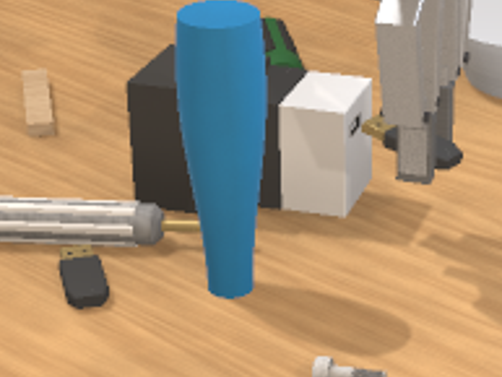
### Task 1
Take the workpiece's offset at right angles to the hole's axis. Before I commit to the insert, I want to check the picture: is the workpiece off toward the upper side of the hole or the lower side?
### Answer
It's off toward the upper side in the picture.
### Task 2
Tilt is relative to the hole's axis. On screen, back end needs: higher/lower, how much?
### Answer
Higher, 15.6°
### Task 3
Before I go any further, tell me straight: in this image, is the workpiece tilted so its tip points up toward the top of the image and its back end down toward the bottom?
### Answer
Yes
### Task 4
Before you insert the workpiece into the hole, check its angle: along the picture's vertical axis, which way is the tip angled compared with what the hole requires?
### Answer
Up
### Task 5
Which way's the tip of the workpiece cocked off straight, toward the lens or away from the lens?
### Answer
Away
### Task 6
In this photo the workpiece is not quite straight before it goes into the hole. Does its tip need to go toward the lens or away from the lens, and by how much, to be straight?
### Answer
Toward the lens, 14.9°
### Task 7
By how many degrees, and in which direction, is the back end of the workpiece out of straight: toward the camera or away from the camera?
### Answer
14.9°, toward the camera
